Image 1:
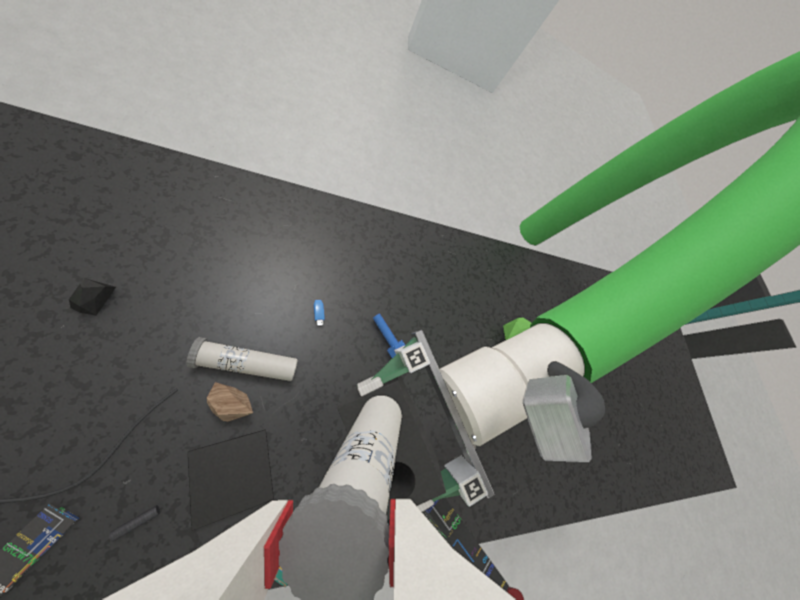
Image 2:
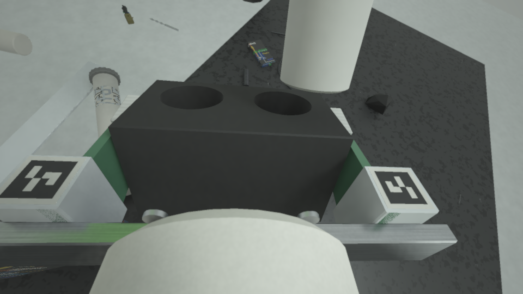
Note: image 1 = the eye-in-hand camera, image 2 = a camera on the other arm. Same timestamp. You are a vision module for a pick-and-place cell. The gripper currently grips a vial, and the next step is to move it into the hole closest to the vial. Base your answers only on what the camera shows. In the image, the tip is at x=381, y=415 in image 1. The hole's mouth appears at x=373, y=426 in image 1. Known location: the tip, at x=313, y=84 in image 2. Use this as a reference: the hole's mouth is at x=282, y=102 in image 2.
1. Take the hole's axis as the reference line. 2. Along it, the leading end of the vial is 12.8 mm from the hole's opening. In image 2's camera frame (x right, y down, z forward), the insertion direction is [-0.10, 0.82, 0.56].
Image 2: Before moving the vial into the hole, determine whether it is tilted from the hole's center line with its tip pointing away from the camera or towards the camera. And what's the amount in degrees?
towards, 4°
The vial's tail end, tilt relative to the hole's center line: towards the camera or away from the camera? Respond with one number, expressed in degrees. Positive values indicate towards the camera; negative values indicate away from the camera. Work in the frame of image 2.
-4
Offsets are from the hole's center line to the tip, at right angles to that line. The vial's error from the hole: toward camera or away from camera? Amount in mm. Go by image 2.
Toward camera, 8.5 mm.
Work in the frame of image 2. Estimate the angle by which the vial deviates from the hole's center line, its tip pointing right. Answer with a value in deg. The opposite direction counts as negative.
2
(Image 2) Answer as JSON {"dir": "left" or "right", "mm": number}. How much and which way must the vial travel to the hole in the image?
{"dir": "left", "mm": 11.3}
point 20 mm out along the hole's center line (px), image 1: x=370, y=438
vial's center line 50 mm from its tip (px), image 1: x=368, y=453
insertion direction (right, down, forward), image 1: [0.00, 0.07, 1.00]
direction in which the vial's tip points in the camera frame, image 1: [0.07, 0.02, 1.00]
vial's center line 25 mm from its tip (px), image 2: x=328, y=9
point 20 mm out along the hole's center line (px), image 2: x=290, y=56
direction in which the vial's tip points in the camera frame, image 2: [-0.08, 0.86, 0.50]
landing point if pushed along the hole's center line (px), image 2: x=306, y=113
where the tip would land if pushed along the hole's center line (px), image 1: x=382, y=409
